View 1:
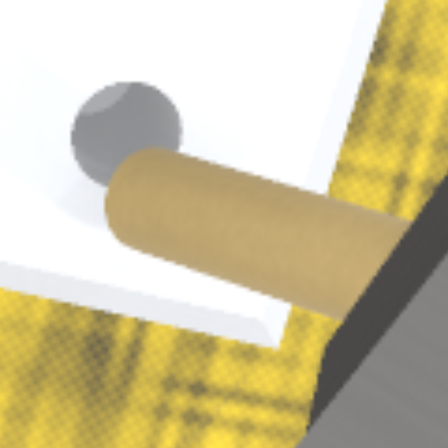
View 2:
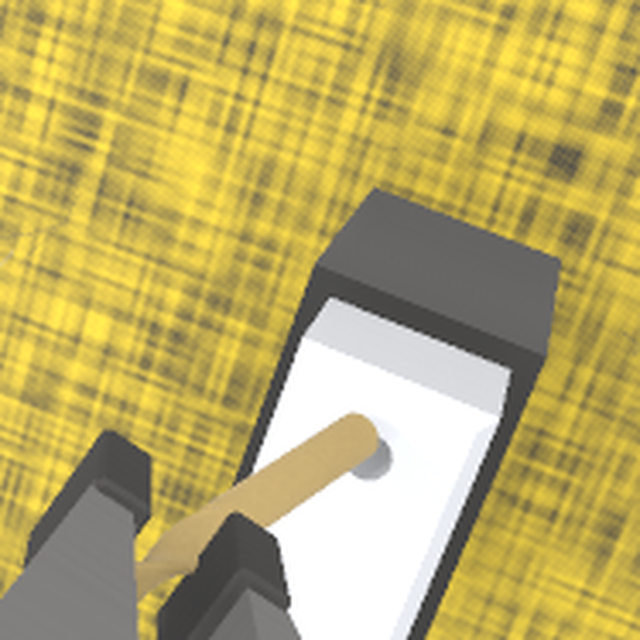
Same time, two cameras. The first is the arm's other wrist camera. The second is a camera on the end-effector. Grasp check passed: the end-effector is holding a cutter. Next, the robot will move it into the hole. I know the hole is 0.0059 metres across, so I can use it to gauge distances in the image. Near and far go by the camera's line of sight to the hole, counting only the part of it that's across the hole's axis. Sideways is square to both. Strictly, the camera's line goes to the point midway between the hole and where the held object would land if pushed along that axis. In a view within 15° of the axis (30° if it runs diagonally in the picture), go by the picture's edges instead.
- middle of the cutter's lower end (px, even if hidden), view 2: (360, 433)
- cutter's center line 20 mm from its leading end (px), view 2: (262, 499)
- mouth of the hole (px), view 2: (367, 457)
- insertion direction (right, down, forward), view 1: [-0.29, -0.12, 0.95]
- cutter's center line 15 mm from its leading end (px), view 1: (301, 247)
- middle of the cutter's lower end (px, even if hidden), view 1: (145, 197)
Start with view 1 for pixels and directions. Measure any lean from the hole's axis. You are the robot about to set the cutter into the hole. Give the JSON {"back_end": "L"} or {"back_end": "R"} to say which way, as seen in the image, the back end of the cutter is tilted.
{"back_end": "R"}
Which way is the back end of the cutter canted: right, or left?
It's canted right.
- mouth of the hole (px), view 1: (126, 135)
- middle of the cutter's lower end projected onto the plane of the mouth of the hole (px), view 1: (142, 192)
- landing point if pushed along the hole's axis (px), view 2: (361, 430)
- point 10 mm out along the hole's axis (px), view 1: (157, 187)
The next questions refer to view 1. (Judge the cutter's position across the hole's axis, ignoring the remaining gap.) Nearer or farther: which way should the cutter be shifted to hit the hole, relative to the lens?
Nearer
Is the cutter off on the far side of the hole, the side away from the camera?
Yes
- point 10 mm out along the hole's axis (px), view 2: (353, 490)
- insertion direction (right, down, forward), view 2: [0.29, -0.22, 0.93]
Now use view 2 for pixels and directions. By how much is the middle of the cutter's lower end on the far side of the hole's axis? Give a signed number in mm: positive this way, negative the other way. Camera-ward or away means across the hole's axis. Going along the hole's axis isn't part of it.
-2.7
